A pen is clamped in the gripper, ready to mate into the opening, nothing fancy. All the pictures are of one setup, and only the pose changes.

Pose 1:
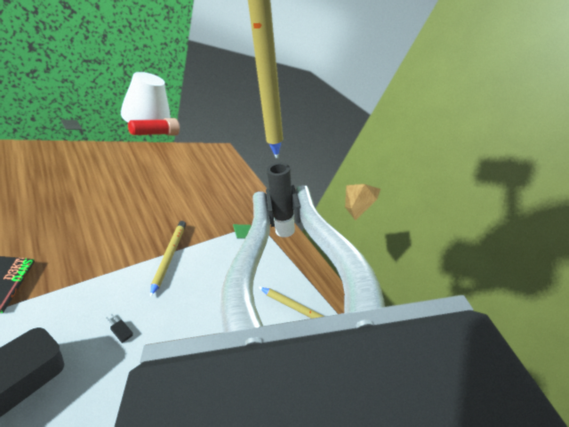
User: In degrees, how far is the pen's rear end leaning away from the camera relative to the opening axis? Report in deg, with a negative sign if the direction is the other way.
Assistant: -0.2

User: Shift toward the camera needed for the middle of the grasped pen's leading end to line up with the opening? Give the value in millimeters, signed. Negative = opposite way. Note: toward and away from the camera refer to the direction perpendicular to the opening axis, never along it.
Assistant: -1

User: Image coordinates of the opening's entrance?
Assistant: (278, 168)

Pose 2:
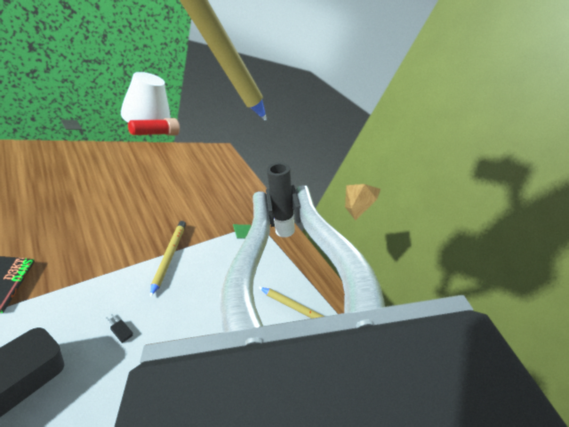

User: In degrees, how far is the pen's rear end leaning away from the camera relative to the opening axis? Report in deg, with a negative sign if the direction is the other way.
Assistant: -5.9

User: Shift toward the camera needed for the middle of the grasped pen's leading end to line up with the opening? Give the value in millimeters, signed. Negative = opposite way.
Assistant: -2

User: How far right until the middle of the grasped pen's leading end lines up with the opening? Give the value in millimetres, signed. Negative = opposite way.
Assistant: +3

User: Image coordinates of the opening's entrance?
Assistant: (278, 168)

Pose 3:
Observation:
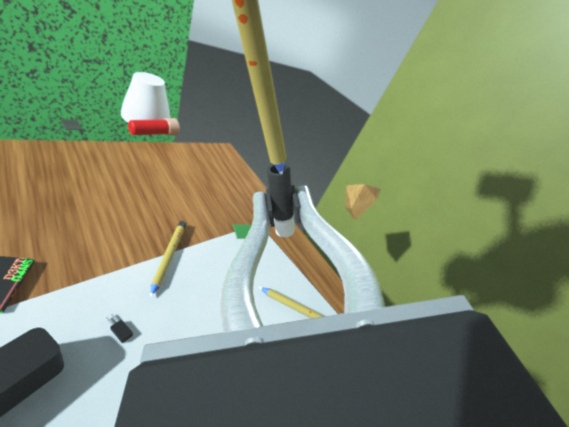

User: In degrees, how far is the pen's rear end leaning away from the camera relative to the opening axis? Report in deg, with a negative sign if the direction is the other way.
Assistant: -8.9

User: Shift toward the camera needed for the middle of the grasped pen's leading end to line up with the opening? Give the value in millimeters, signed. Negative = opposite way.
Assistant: -5

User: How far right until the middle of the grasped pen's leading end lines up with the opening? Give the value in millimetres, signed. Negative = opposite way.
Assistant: -1

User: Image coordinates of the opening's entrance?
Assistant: (278, 168)

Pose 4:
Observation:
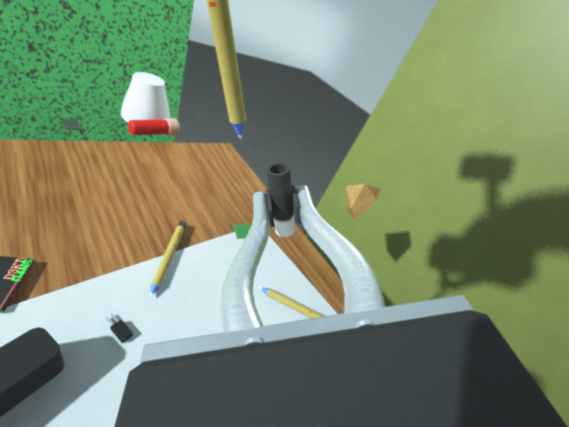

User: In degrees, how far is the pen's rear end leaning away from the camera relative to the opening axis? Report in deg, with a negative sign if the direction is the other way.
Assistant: -1.3

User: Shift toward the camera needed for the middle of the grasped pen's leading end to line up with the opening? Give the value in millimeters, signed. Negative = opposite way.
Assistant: +11

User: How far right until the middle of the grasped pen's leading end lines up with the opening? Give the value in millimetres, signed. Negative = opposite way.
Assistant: +16

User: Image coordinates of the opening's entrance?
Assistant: (278, 168)

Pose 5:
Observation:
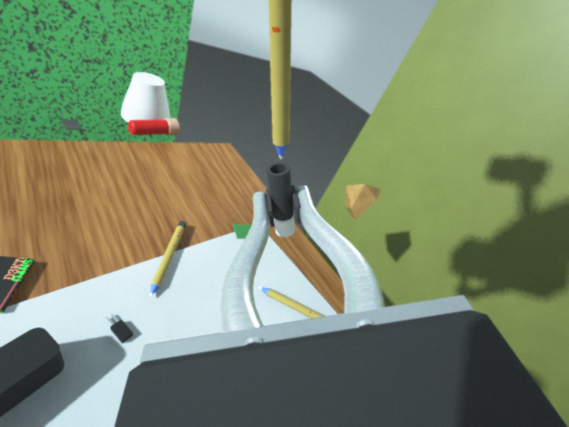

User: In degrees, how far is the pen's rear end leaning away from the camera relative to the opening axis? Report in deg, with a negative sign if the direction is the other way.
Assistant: -3.2

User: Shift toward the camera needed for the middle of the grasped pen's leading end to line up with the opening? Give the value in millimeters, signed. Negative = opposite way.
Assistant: -1

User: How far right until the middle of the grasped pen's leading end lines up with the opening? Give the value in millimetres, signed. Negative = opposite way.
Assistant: -2

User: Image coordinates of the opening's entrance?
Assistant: (278, 168)
